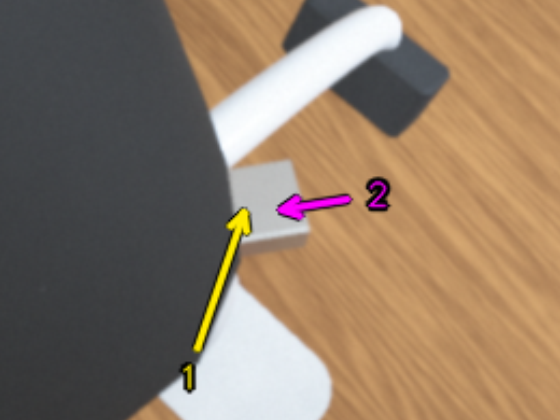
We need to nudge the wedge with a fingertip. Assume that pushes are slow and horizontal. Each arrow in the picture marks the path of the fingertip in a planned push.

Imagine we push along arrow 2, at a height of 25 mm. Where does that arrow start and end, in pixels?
From [347, 199] to [281, 209]

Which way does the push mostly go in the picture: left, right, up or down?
left

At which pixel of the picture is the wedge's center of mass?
[254, 217]

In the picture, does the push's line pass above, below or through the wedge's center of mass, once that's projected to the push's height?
Through it

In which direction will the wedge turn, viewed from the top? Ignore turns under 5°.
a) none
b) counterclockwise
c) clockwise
a
